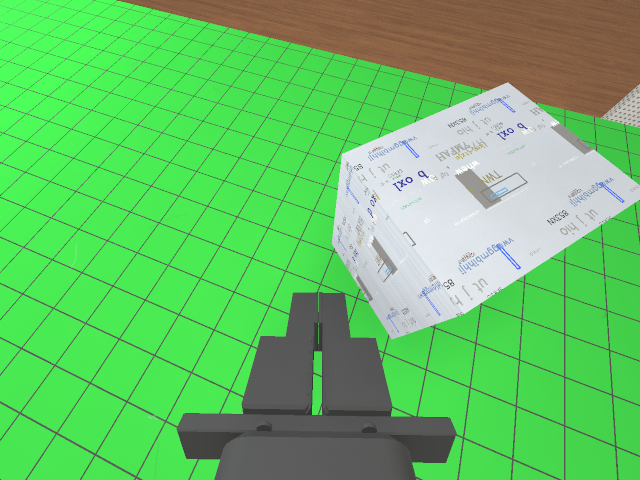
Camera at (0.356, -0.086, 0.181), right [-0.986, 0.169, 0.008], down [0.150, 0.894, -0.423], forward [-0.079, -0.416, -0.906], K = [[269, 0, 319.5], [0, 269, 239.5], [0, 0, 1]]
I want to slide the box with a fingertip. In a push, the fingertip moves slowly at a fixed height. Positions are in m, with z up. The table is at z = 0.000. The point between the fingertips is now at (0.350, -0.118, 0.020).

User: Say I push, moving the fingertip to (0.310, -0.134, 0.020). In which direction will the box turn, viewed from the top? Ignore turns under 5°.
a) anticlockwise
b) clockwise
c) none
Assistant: c
